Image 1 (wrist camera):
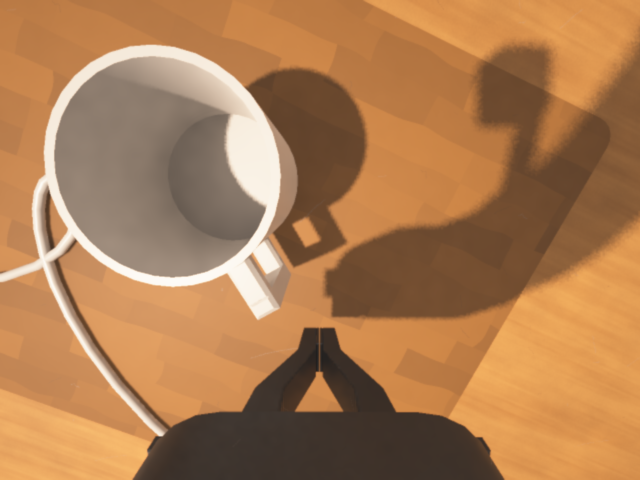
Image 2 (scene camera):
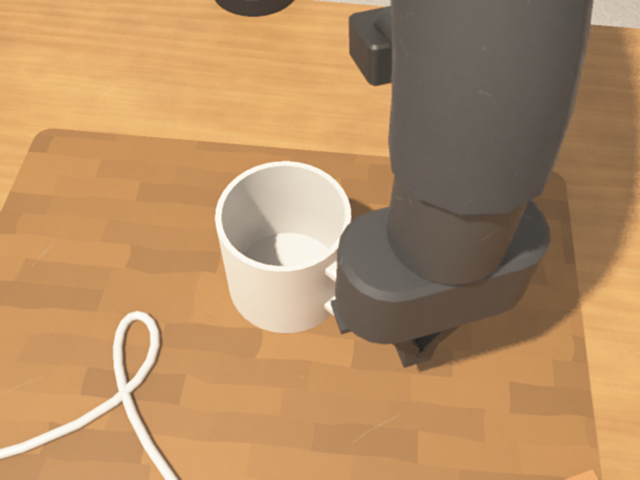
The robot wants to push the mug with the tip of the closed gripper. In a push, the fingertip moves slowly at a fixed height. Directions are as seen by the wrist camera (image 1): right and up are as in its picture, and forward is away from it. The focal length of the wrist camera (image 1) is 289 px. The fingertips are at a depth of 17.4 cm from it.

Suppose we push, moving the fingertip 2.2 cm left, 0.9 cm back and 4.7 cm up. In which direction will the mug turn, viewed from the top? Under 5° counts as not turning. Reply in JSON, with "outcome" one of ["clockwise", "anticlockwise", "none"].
{"outcome": "none"}

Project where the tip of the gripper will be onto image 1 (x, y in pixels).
(281, 263)
